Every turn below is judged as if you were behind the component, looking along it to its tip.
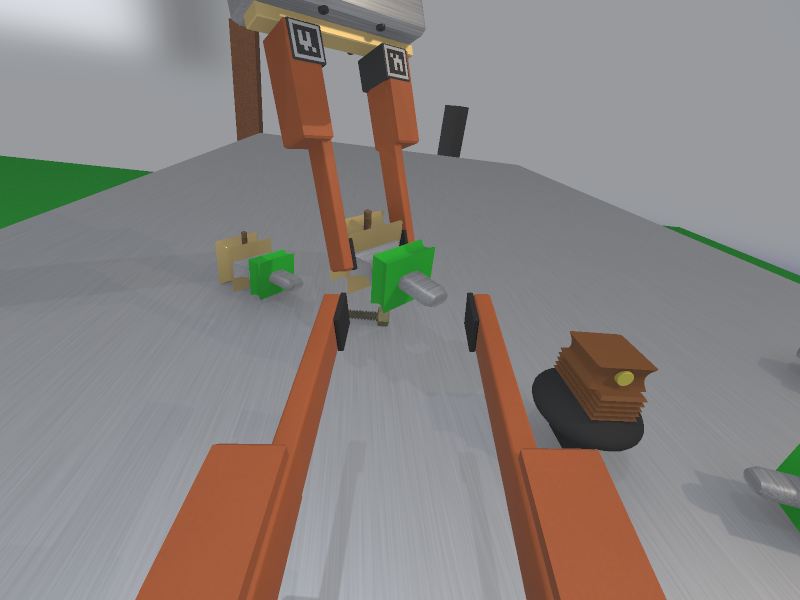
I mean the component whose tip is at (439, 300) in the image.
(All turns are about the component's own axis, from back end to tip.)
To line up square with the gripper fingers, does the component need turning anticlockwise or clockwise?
anticlockwise
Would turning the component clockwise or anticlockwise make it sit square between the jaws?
anticlockwise
